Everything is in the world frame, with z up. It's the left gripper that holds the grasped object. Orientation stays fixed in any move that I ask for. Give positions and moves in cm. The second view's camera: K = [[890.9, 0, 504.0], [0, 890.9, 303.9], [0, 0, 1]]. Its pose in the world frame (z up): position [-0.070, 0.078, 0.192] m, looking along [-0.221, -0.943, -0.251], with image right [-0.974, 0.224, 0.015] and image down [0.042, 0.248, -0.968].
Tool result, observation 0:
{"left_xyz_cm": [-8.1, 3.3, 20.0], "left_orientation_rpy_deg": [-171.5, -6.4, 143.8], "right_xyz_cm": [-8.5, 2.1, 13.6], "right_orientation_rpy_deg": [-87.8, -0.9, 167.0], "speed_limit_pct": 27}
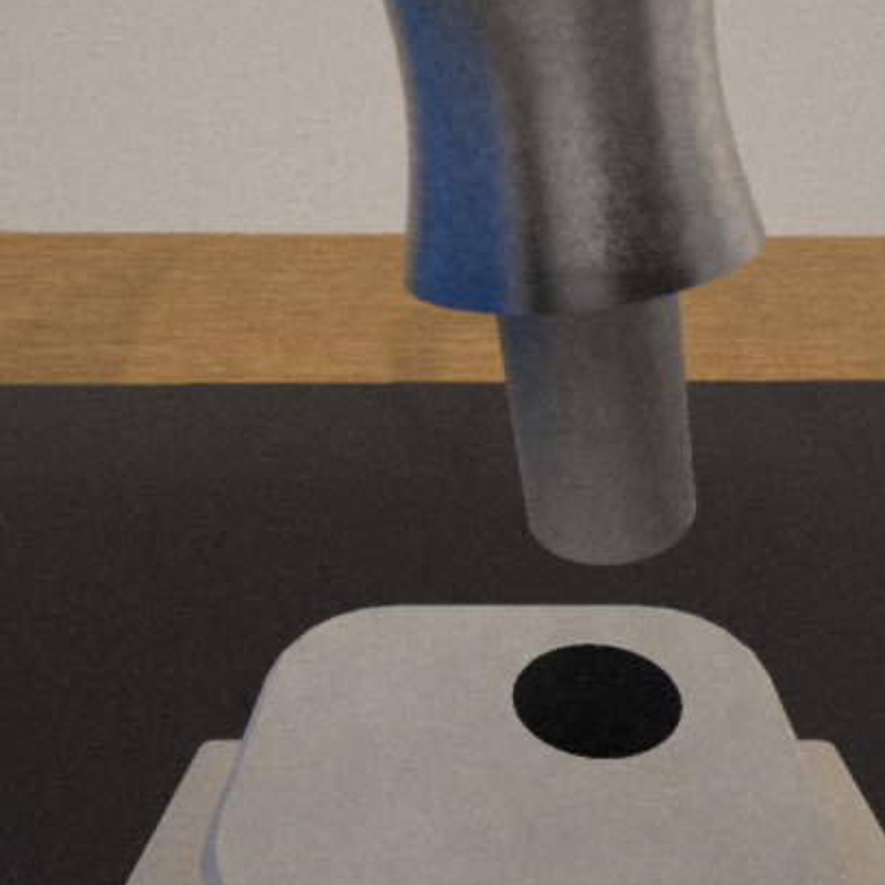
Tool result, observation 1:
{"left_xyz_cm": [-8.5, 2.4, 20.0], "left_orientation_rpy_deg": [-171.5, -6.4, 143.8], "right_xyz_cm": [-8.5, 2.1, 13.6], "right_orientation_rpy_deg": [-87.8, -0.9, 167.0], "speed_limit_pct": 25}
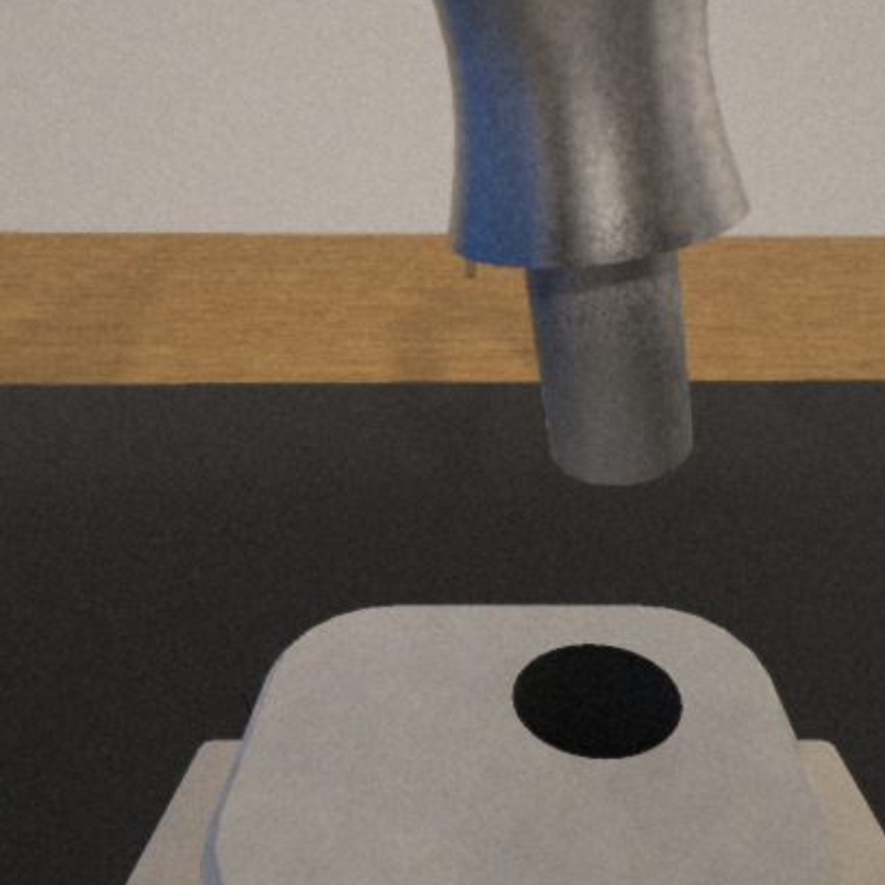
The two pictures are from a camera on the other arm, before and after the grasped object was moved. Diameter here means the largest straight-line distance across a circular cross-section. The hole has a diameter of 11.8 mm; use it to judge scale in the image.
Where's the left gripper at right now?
[-8.5, 2.4, 20.0]

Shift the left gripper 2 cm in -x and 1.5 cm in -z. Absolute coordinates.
[-10.5, 2.4, 18.5]

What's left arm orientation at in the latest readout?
[-171.5, -6.4, 143.8]
